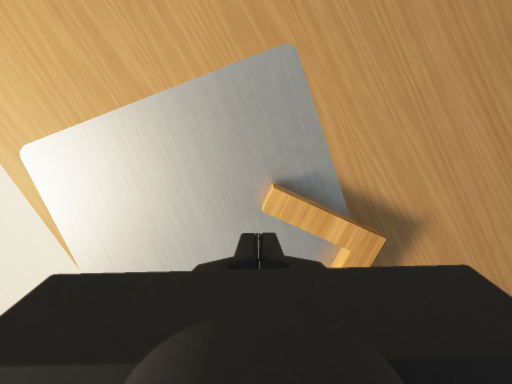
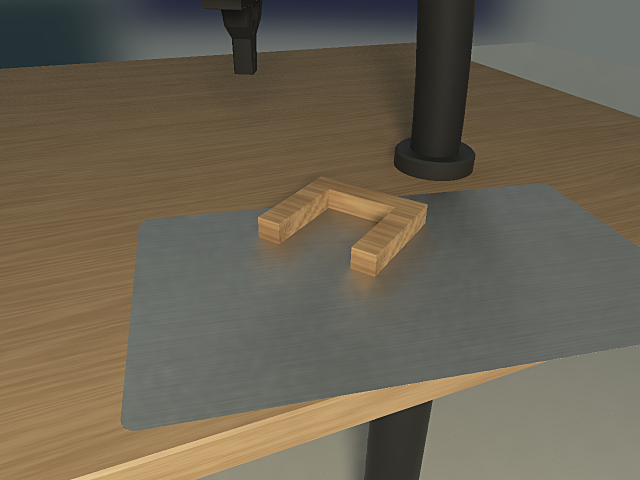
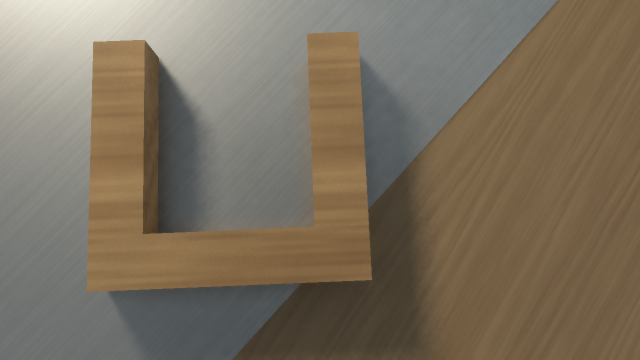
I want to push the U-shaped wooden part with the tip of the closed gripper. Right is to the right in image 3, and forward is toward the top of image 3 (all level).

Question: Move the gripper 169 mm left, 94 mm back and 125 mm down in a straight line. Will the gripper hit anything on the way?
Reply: No.
